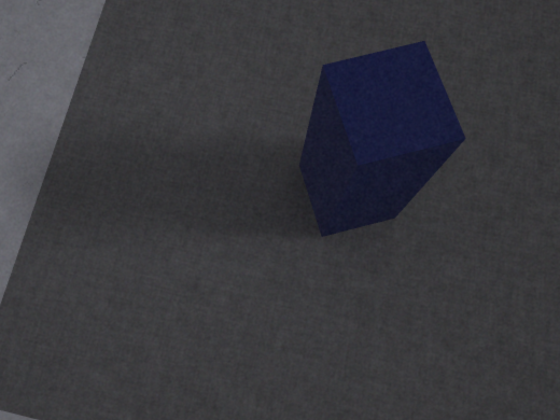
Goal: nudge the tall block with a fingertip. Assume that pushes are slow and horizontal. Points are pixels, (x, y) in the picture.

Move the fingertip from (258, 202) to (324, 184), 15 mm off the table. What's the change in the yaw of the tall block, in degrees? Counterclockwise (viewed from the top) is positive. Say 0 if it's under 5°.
0
